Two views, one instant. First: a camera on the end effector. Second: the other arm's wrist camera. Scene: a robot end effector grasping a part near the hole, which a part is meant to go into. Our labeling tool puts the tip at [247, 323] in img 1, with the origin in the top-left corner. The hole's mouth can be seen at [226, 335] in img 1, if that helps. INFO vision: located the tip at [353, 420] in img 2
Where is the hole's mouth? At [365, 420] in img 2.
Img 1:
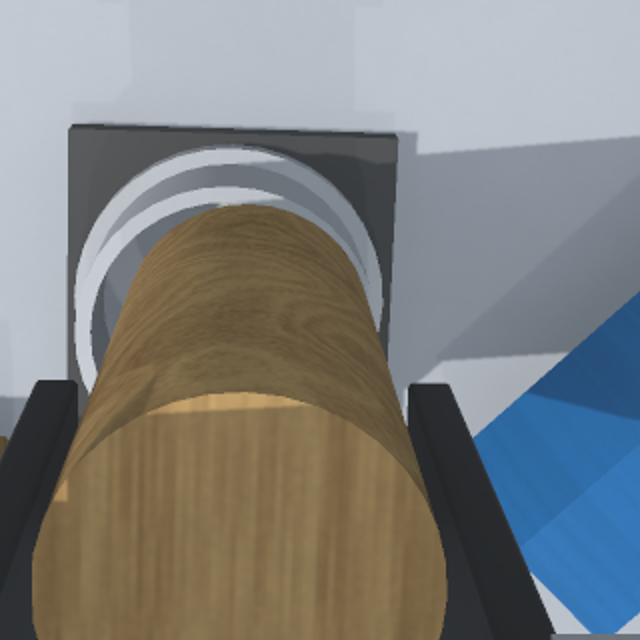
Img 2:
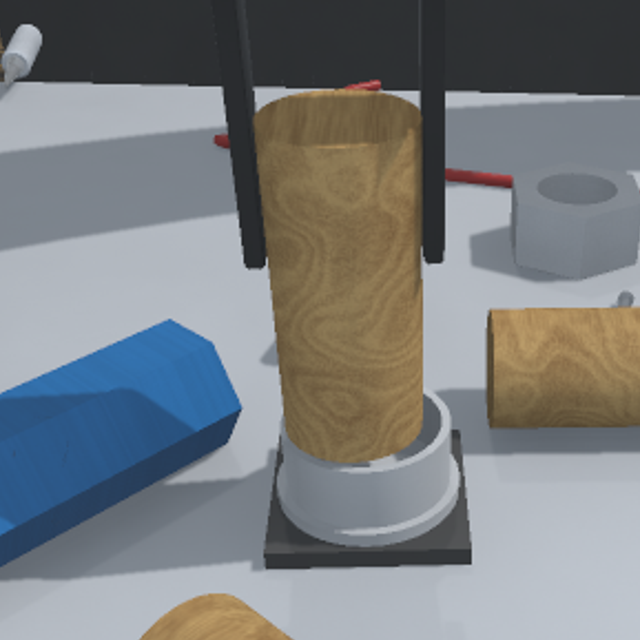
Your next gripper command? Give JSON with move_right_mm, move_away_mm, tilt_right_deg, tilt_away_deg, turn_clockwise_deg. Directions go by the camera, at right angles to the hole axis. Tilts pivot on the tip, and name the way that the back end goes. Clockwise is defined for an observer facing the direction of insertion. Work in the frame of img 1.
{"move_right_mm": -2.4, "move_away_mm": 2.0, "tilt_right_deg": 0, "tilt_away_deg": 1, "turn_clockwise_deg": 0}
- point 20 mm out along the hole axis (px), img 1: [223, 395]
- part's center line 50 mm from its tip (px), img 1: [241, 507]
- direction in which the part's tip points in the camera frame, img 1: [-0.02, -0.15, 0.99]
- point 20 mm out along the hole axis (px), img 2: [361, 338]
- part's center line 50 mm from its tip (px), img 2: [341, 192]
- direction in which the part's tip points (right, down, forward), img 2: [0.00, 0.78, 0.63]
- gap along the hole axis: 1 mm
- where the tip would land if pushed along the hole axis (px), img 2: [354, 426]
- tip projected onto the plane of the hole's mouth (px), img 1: [247, 319]

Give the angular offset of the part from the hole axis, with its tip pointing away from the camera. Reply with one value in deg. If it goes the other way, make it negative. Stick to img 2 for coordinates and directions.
0.7
